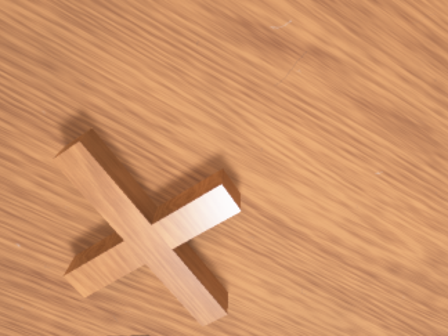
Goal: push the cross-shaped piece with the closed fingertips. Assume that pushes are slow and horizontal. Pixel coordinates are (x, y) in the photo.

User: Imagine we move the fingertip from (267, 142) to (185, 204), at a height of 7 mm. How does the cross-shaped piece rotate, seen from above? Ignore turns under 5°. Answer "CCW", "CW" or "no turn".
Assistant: no turn
